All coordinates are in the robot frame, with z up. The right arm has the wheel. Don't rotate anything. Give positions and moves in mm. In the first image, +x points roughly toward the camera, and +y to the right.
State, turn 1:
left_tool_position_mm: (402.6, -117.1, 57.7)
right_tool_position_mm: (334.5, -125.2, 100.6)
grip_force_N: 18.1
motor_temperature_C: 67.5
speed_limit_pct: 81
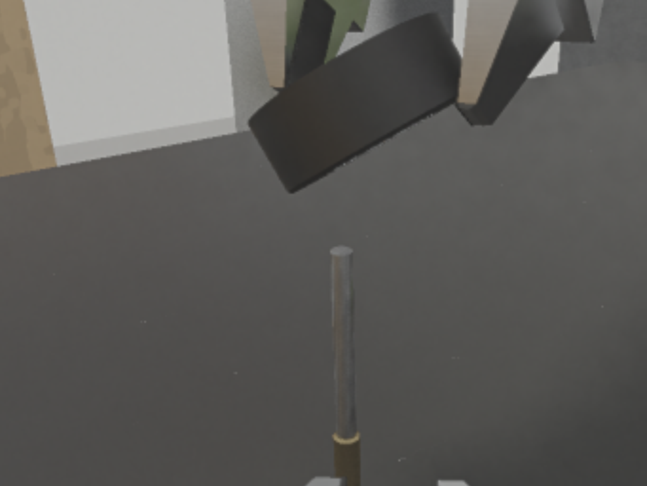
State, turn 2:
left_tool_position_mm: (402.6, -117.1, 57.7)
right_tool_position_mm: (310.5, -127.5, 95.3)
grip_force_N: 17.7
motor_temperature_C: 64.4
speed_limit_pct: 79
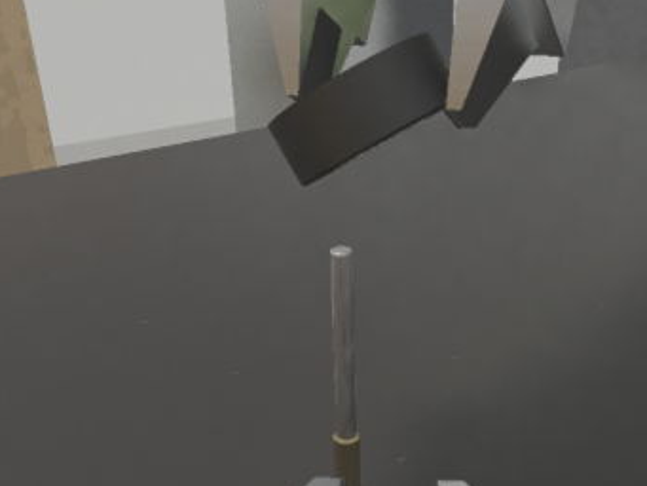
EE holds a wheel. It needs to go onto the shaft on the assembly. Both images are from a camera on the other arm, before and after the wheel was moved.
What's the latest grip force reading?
17.7 N
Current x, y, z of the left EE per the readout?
(402.6, -117.1, 57.7)
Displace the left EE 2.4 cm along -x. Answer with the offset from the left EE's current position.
(-24.0, 0.0, 0.0)
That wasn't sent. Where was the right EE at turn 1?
(334.5, -125.2, 100.6)
